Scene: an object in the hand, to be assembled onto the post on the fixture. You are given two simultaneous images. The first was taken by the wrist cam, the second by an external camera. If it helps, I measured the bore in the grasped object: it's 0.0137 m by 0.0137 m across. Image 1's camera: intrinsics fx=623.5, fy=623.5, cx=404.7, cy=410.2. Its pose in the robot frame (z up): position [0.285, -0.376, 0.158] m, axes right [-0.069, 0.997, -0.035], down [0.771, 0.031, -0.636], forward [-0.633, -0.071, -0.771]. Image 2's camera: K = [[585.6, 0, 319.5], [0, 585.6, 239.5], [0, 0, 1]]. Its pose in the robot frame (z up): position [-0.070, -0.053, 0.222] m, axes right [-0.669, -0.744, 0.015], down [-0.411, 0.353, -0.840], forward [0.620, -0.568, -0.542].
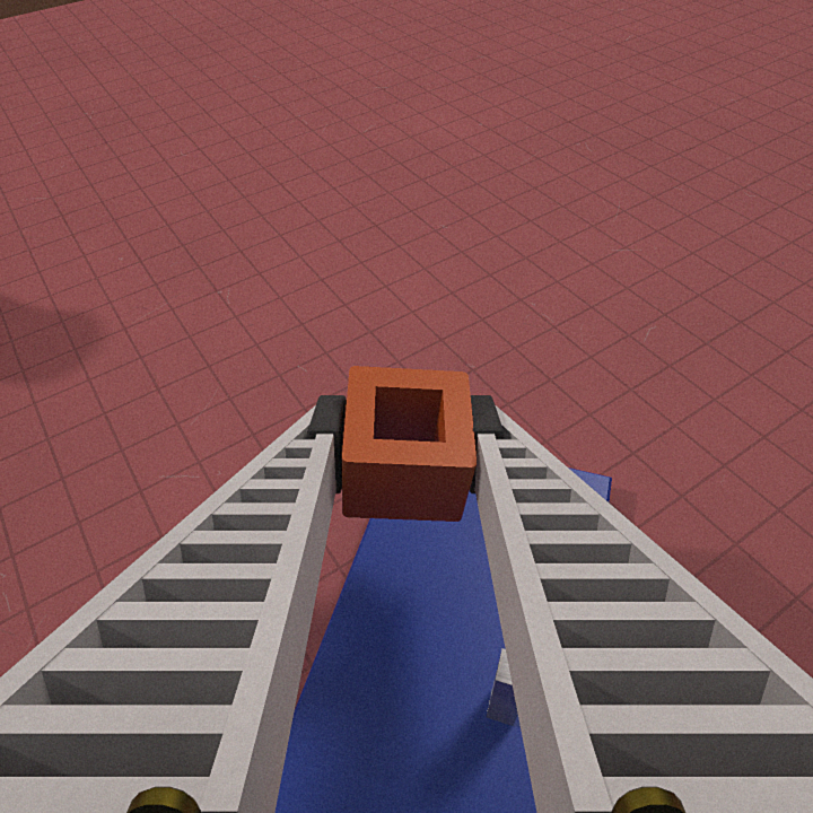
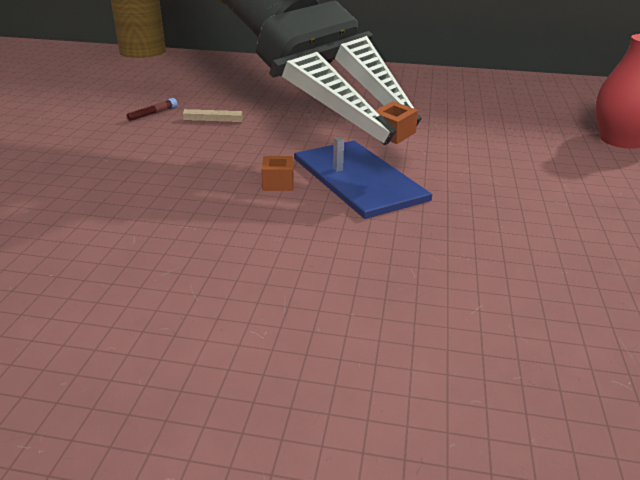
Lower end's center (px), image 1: (402, 471)
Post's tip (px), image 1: (514, 668)
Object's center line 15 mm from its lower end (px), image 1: (407, 427)
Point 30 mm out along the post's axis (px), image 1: (534, 606)
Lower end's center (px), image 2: (394, 133)
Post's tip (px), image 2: (339, 138)
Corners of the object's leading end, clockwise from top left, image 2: (371, 134), (391, 123), (416, 132), (396, 144)
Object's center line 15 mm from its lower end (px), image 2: (395, 116)
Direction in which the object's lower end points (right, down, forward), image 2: [0.04, 0.78, 0.63]
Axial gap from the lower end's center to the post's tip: 10 mm
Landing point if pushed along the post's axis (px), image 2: (393, 145)
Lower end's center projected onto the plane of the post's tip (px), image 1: (404, 495)
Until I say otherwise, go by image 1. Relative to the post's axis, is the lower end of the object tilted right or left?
Left
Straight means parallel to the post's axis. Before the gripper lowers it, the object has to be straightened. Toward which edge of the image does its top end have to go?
Left
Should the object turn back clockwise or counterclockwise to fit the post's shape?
clockwise
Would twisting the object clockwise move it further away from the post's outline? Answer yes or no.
No
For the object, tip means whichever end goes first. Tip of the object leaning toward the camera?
Yes
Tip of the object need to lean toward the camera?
No
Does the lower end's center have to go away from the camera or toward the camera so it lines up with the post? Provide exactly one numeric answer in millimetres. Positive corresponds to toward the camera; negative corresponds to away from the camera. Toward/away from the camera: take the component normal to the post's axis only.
36
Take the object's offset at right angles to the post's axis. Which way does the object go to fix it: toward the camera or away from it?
Toward the camera, 36 mm.
